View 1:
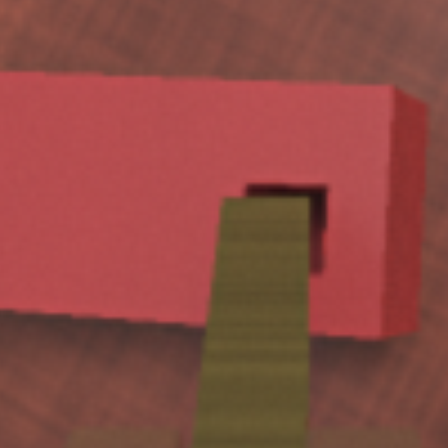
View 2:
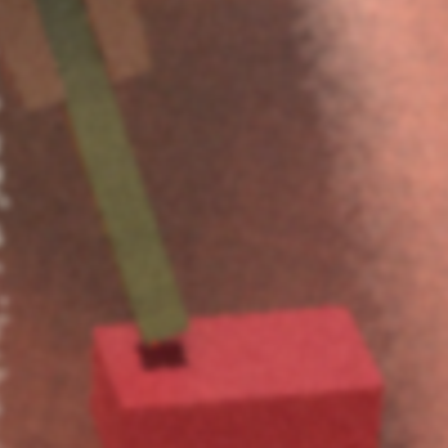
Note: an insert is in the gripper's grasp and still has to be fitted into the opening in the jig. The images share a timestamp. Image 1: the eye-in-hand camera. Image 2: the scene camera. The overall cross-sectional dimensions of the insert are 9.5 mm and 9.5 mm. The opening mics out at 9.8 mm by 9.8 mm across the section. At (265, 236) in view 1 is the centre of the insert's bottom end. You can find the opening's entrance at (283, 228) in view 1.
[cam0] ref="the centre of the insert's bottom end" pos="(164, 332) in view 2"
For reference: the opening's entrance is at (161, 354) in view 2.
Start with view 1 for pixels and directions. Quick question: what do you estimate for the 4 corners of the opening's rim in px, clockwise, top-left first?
(245, 182), (327, 186), (322, 275), (239, 269)

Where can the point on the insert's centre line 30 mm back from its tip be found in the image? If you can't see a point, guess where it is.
(256, 387)

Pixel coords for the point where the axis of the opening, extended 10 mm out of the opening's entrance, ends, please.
(258, 226)

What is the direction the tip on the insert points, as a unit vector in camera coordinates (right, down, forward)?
[0.00, -0.27, 0.96]

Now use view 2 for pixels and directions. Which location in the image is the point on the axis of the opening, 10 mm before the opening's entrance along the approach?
(163, 316)

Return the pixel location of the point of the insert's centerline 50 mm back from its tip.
(88, 106)

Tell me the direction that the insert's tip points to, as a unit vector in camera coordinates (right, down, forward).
[0.33, 0.94, 0.09]

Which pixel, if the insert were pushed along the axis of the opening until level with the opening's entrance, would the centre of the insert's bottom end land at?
(163, 351)

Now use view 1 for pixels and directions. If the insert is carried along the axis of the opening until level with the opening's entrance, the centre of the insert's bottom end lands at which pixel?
(278, 236)

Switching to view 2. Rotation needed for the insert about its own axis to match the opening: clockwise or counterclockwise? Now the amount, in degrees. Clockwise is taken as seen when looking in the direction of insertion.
0.0 degrees

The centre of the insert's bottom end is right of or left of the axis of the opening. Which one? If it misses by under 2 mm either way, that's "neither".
neither

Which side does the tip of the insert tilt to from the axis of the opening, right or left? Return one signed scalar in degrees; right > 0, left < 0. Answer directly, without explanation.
21.2

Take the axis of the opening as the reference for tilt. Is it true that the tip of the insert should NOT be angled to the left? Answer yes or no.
no

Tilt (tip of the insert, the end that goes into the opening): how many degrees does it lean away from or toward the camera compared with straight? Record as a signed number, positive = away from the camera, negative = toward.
-23.6°

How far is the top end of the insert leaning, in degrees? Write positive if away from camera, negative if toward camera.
+23.6°

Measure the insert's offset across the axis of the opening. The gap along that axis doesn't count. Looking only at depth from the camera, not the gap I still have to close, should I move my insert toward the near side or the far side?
Toward the near side.

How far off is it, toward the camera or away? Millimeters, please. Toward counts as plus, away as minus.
-1.1 mm
